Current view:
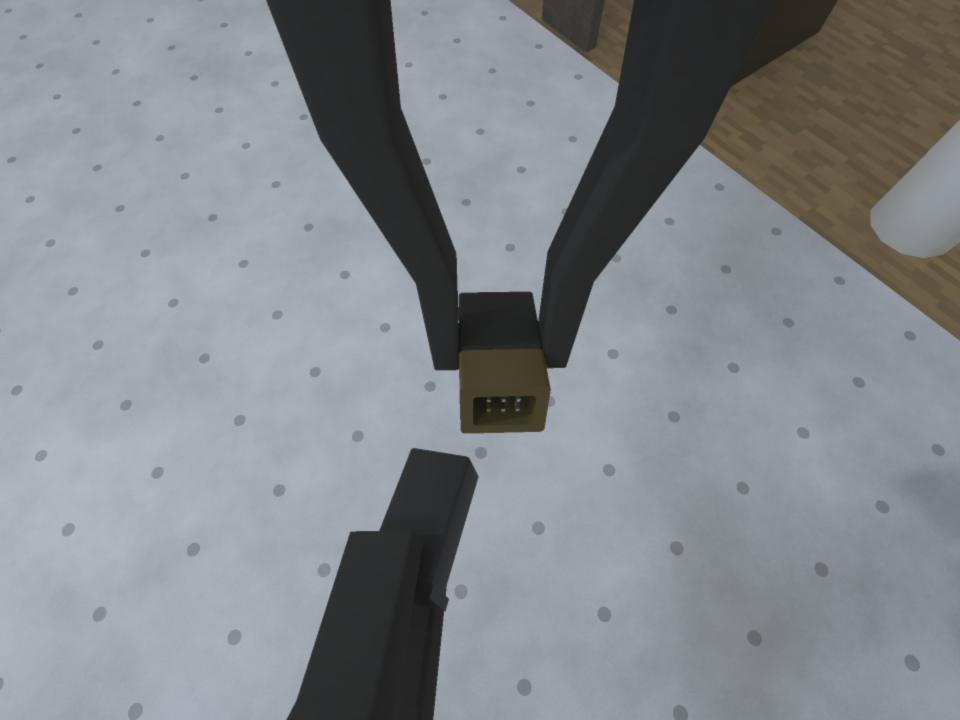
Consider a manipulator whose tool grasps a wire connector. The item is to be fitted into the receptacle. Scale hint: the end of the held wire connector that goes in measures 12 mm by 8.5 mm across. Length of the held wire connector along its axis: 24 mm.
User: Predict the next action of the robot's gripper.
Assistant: Swing the wire connector's back end 17.8° to the right and 10.1° nearer to the camera, pivoting on its tip. Twist it 12.1° clockwise, as seen from its back end. Shift the wire connector 12 mm to the right and 2 mm nearer to the camera. Then guide it straight in.
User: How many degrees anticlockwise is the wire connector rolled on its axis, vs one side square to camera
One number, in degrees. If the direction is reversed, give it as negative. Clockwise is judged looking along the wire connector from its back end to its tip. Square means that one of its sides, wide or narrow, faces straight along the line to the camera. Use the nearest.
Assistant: 23.7
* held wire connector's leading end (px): x=445, y=461
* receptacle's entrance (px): x=503, y=411
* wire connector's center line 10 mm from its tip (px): x=428, y=512
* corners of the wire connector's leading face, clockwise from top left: x=410, y=446, x=469, y=456, x=480, y=476, x=423, y=466
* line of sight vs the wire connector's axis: 68.5°
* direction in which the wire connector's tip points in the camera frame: [0.27, -0.79, 0.56]
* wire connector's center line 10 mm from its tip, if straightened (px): x=444, y=510
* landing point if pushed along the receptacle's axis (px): x=446, y=420
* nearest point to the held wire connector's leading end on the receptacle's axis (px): x=507, y=452
